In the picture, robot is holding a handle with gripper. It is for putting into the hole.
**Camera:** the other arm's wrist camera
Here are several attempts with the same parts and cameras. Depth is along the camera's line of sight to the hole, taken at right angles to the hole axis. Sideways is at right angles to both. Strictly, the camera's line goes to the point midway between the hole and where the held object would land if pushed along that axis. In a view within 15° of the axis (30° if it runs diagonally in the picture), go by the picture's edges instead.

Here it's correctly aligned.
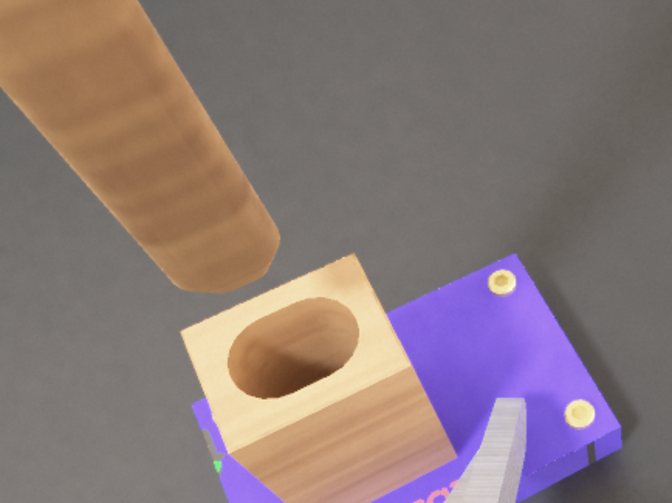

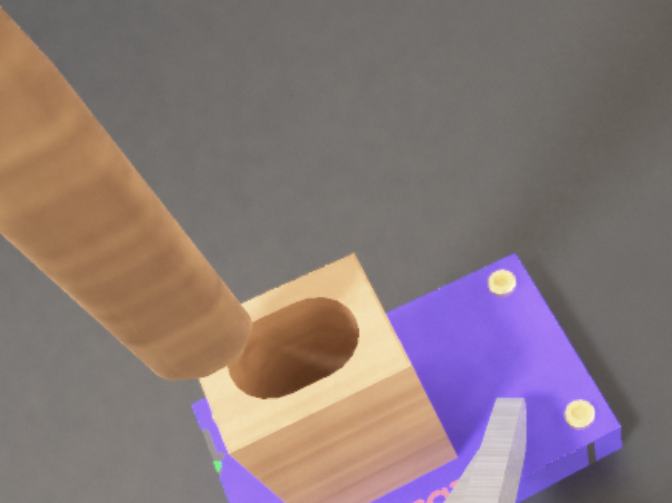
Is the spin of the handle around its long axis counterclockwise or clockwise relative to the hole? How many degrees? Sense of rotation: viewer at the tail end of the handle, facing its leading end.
5 deg counterclockwise
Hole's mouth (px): (293, 346)
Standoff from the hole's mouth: 8 mm

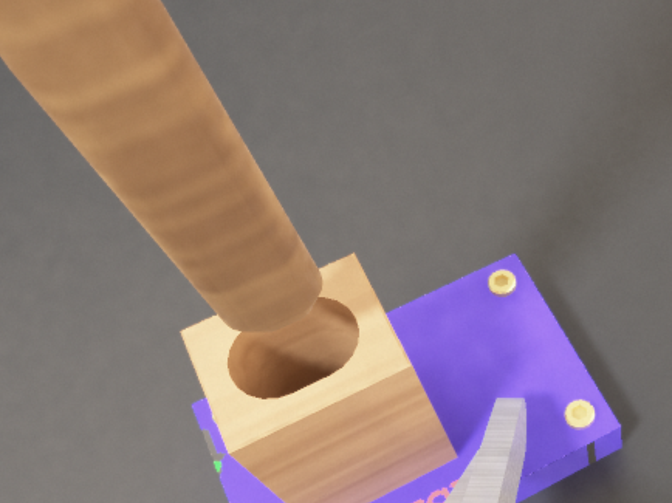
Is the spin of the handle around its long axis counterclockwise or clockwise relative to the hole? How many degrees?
0 deg
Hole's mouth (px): (293, 346)
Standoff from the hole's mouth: 10 mm

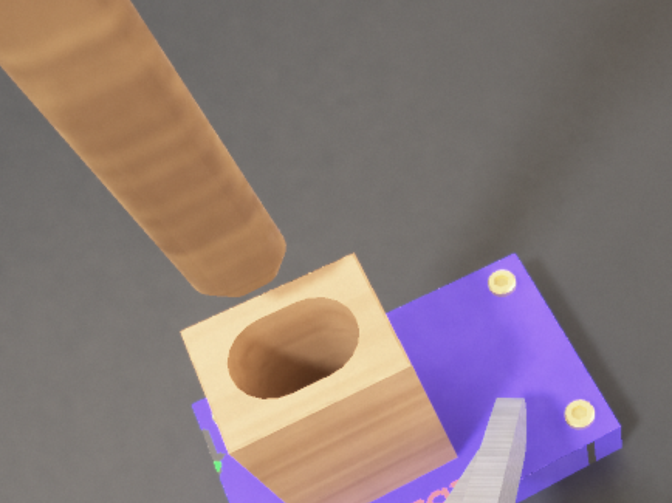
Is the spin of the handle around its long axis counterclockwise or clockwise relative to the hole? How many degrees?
3 deg counterclockwise
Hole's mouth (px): (293, 346)
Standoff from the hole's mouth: 7 mm

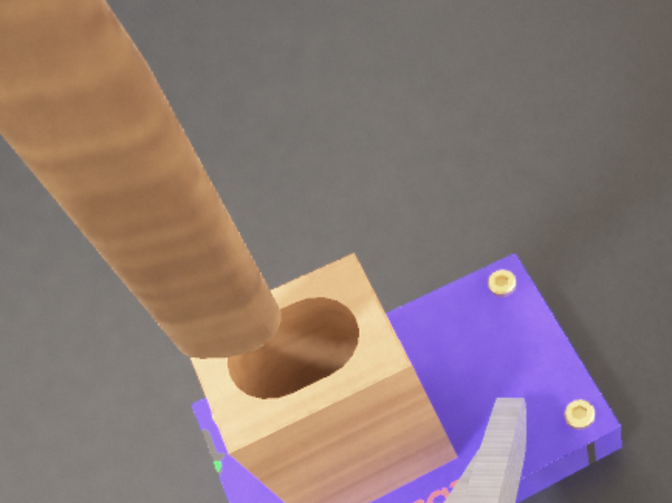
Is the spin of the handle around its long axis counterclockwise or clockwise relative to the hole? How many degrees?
10 deg clockwise
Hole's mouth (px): (293, 346)
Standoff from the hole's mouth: 8 mm

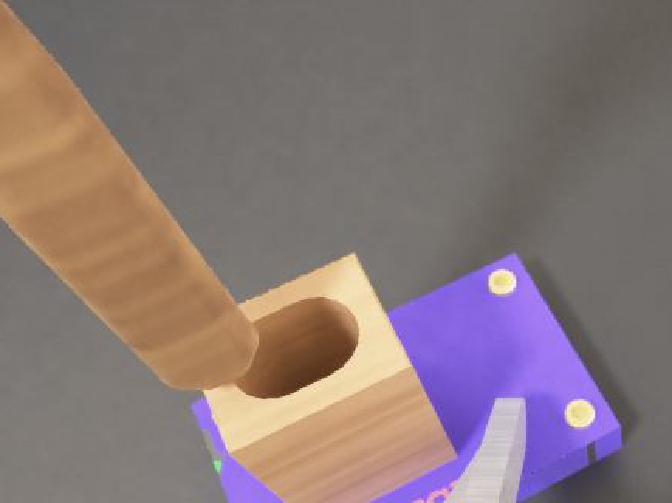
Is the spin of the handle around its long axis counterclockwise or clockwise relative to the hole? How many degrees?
0 deg
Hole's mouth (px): (293, 346)
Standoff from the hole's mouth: 2 mm

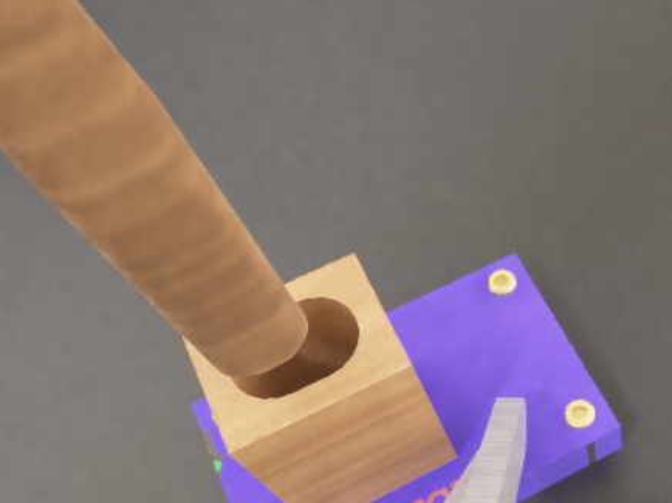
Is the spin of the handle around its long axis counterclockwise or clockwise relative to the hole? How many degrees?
4 deg counterclockwise
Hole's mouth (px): (293, 346)
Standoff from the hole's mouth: 3 mm

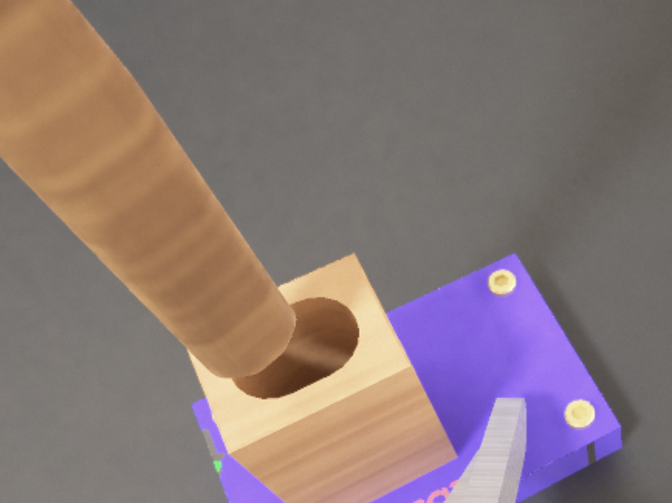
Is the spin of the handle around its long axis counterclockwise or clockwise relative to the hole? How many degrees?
19 deg counterclockwise
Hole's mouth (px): (293, 346)
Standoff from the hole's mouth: 3 mm
